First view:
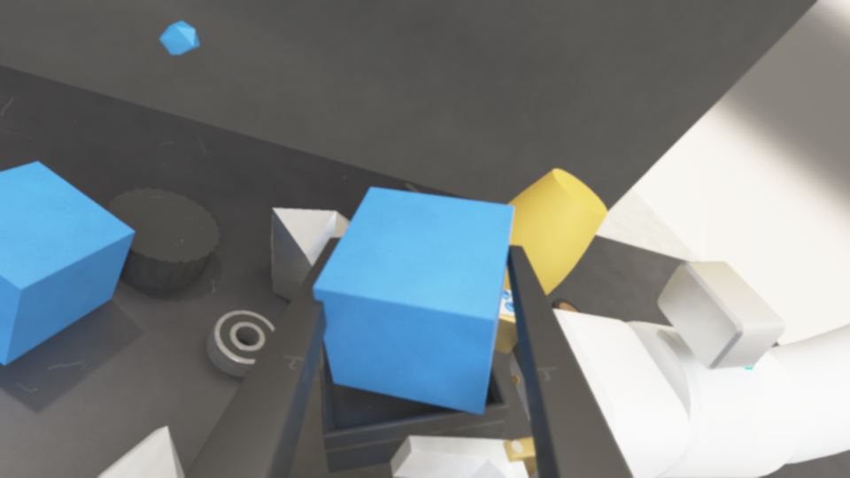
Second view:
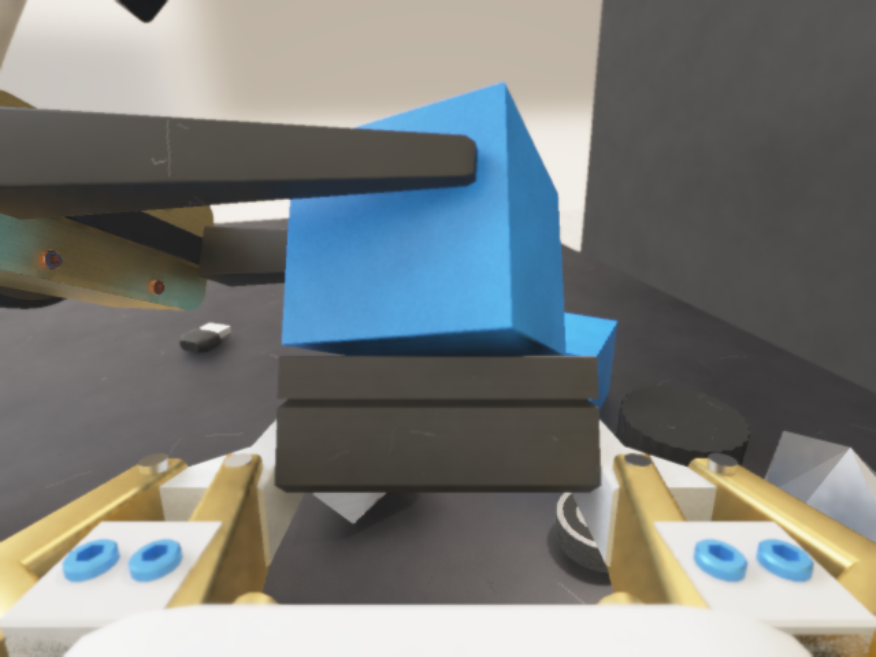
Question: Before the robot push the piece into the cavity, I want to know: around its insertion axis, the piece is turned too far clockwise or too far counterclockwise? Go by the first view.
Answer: Too far clockwise
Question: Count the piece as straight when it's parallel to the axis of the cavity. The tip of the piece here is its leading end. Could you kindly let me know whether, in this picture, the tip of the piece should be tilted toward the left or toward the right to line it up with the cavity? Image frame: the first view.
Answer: The tip should be tilted toward the left.
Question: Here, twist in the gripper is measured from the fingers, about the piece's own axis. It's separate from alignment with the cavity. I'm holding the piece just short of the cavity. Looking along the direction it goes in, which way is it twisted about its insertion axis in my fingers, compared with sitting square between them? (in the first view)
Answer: Clockwise
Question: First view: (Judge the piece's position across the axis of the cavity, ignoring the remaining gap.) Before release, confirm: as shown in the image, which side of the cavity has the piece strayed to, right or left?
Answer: Right
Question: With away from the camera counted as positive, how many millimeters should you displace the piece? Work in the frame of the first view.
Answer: -2 mm
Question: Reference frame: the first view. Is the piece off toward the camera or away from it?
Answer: away
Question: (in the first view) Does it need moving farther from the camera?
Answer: No.
